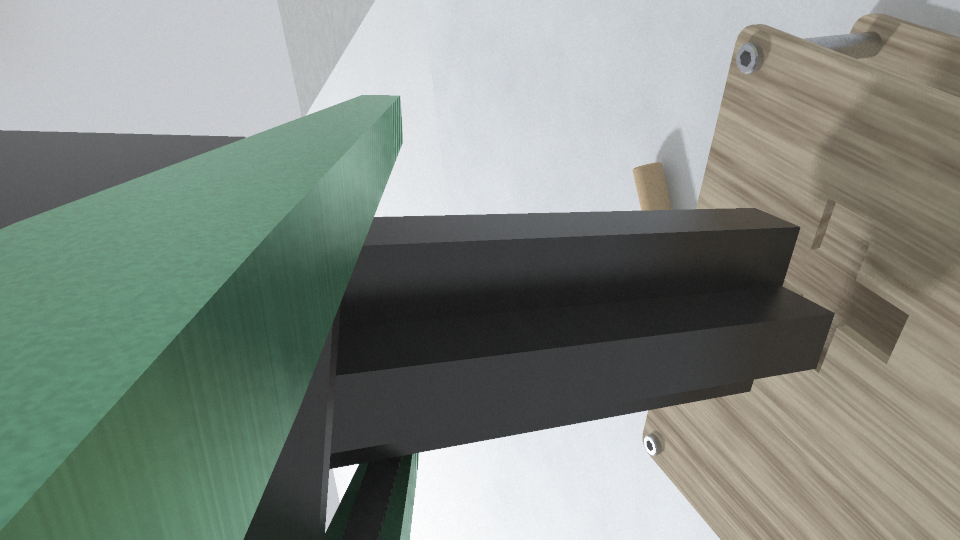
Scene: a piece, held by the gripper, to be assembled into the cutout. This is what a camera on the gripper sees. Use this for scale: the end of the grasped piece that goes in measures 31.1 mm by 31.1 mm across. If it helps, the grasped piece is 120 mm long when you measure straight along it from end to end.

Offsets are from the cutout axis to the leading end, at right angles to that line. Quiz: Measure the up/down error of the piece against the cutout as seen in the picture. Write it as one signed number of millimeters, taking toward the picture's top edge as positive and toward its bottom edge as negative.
+1 mm
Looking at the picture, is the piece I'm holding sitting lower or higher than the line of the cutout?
higher
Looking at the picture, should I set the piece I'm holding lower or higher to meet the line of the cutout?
lower
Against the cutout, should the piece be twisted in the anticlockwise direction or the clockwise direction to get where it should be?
clockwise
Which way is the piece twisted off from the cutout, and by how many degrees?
Counterclockwise, 9°
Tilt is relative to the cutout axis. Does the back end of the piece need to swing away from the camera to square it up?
Yes
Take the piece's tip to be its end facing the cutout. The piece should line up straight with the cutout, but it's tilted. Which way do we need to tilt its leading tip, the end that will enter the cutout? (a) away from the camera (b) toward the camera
b
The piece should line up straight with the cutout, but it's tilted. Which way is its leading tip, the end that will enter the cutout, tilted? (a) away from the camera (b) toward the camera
a
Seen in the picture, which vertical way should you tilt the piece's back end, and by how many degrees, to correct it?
Down, 7°
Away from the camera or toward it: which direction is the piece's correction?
Toward the camera.
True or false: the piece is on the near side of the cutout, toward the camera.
False
